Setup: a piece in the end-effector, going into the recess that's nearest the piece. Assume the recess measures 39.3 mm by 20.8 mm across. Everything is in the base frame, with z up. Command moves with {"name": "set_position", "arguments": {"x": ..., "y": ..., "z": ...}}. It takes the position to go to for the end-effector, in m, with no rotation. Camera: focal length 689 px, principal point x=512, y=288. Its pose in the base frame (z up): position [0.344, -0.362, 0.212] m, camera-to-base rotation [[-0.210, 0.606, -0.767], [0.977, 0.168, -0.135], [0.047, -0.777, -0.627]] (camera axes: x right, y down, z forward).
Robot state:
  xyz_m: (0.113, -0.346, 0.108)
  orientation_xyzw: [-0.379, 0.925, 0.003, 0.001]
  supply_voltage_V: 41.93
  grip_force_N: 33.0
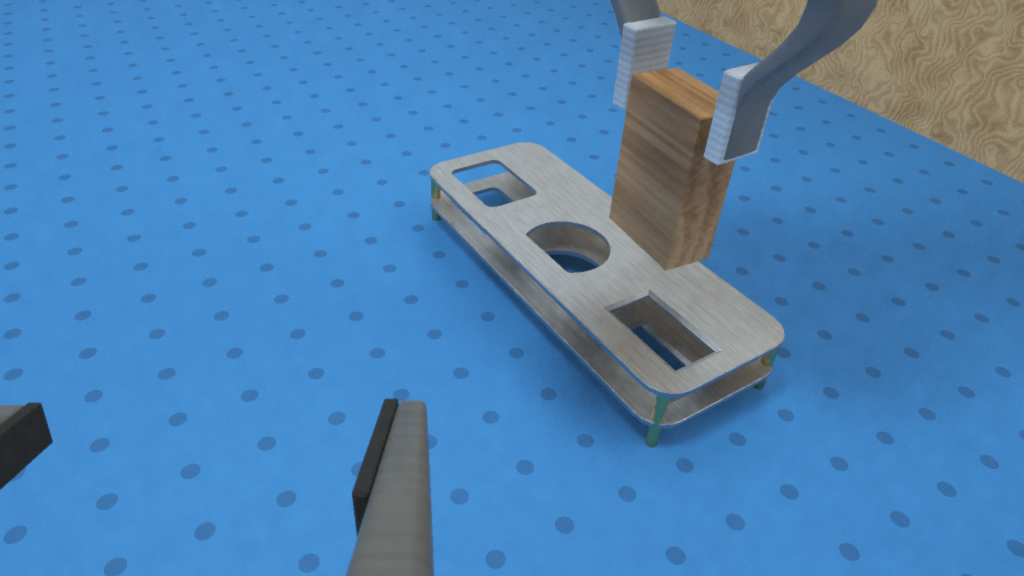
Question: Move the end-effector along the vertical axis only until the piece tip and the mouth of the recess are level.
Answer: {"name": "set_position", "arguments": {"x": 0.113, "y": -0.346, "z": 0.079}}
